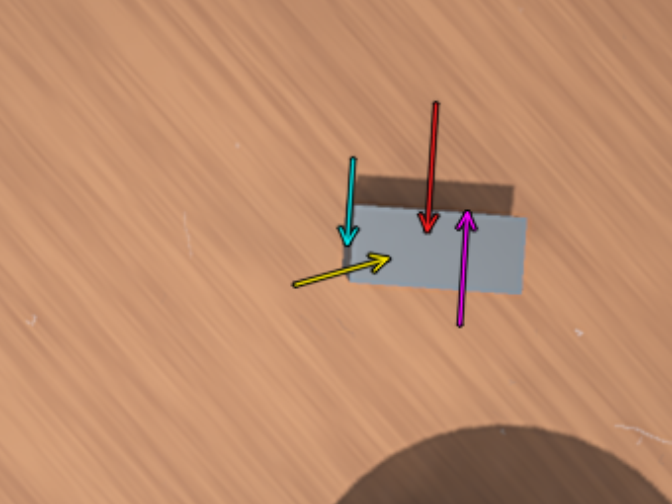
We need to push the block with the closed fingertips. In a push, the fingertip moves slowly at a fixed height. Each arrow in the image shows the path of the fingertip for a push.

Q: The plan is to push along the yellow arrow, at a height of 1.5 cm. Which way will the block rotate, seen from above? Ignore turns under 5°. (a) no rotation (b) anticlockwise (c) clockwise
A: a

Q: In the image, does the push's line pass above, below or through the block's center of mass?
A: Through it

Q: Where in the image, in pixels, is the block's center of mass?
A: (427, 245)

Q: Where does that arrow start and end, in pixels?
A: From (295, 284) to (387, 258)
